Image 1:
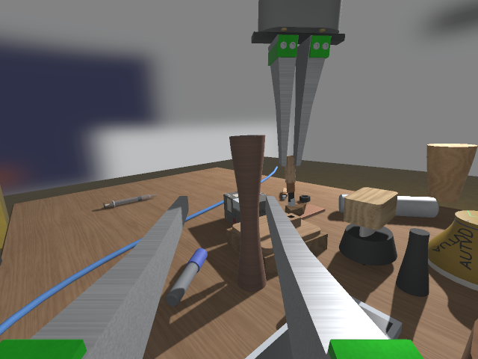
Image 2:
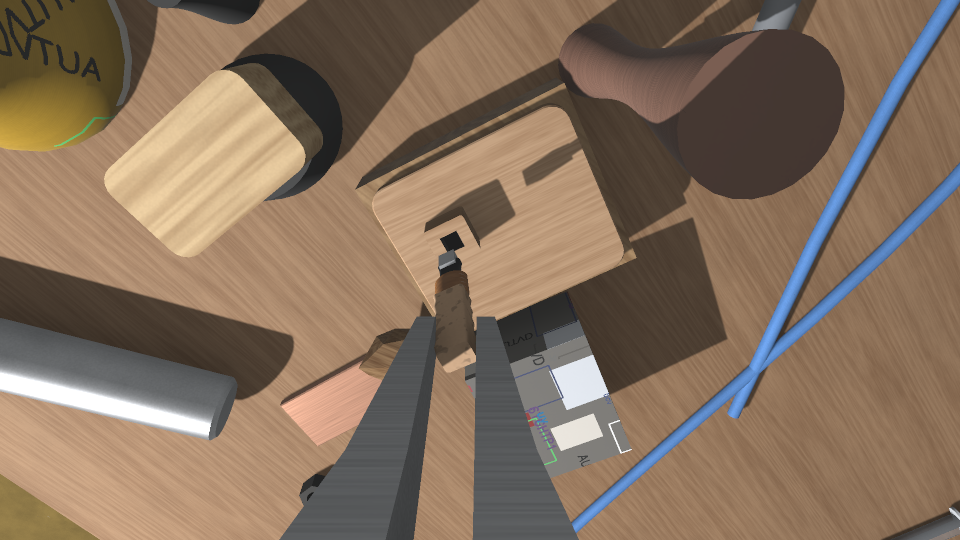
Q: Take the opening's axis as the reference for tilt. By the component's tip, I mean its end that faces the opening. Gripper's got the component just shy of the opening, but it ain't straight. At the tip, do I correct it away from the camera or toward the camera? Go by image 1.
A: Away
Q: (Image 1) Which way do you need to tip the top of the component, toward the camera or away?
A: toward
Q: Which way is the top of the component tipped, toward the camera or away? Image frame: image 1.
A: away
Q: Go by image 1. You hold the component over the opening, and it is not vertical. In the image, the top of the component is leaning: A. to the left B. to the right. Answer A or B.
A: A
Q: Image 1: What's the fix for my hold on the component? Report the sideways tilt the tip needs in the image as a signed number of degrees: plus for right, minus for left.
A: -3.4°
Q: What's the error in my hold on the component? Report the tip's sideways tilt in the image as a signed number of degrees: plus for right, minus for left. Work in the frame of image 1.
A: 3.4°
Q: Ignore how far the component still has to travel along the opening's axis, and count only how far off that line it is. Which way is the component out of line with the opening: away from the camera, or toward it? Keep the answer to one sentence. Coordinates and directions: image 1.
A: It is out of line away from the camera.
